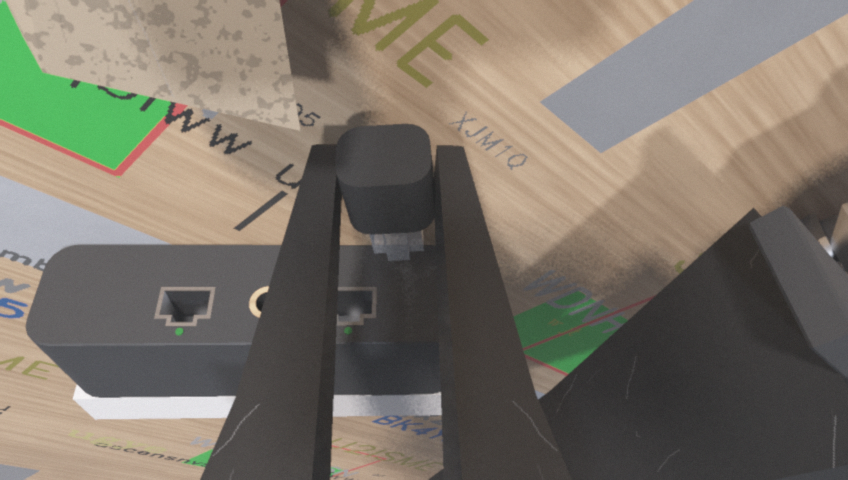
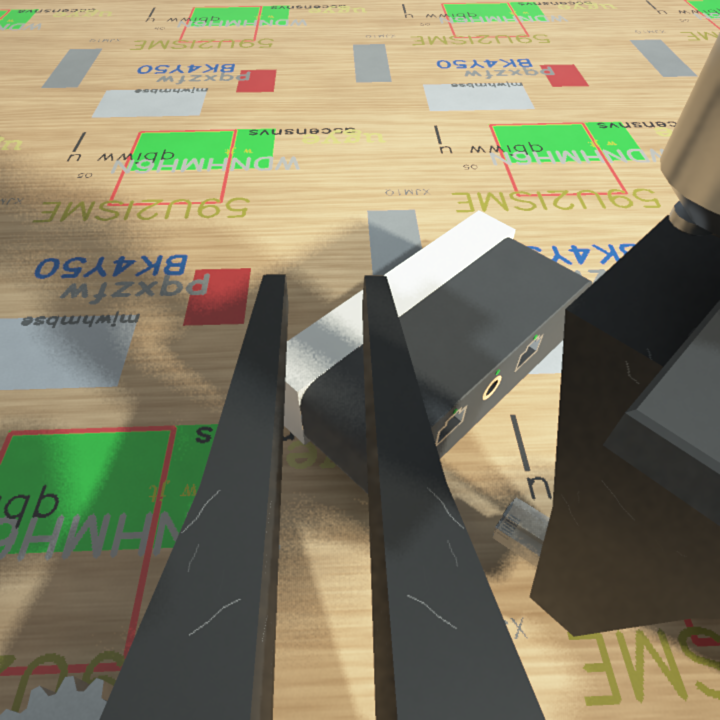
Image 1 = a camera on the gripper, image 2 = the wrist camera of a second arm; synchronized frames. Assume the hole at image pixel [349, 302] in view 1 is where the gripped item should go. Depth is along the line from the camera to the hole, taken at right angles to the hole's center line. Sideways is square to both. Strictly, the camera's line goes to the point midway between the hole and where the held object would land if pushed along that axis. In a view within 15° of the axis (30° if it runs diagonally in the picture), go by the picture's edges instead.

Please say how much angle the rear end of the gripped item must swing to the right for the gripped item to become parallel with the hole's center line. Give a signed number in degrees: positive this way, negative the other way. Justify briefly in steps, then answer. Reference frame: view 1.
Tip at (398, 240)
30 mm back along its center line: (384, 164)
If it were straight, that would be at (401, 156)
The difference has a component of 16.7 px to the left
At about 5.05 px/mm, that's 16.7 / 5.05 = 3.3 mm
Its rear end leans asin(3.3 / 30) = 6° that way, so its tip points to the right
So: 6
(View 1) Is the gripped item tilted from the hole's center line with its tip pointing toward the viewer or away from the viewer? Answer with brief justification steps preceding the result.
If it were straight, the gripped item would be seen about 34° from end-on
It's seen about 31° from end-on
Its rear end leans 34 - 31 = 3° toward the viewer, so its tip points away from the viewer
So: away
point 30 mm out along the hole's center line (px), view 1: (343, 240)
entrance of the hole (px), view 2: (450, 426)
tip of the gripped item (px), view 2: (503, 517)
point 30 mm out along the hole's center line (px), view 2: (530, 487)
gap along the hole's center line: 29.9 mm
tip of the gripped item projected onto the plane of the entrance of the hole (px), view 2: (424, 451)
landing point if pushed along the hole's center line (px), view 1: (397, 301)
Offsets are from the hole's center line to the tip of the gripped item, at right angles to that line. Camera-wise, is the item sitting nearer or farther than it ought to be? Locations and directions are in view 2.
nearer
